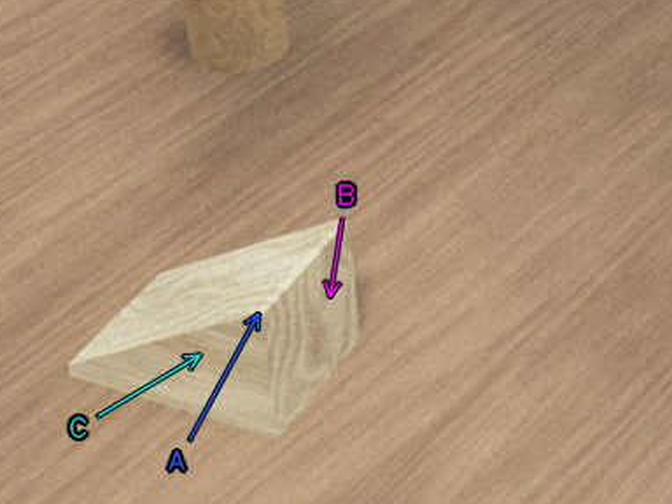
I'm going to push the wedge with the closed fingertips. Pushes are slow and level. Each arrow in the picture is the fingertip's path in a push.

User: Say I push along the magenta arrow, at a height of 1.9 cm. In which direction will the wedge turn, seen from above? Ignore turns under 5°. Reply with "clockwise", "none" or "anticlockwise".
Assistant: clockwise
